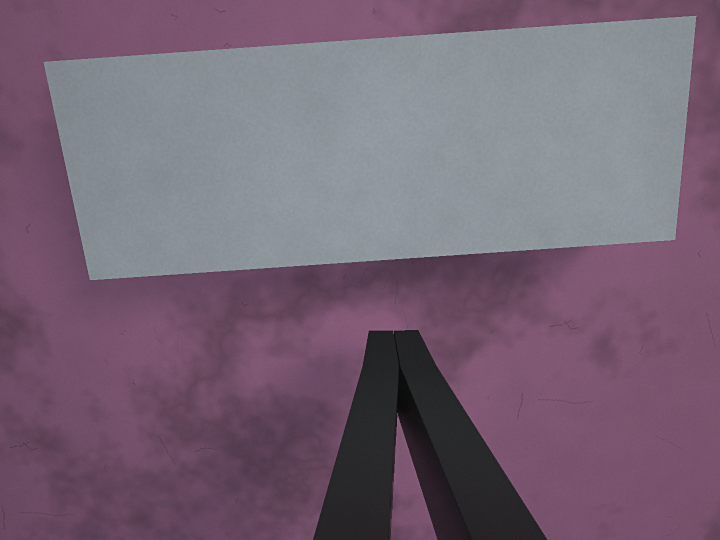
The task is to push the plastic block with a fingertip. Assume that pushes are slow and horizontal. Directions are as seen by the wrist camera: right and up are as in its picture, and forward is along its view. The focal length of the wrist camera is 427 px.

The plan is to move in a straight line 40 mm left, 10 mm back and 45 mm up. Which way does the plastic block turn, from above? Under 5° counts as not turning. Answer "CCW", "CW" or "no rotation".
CW
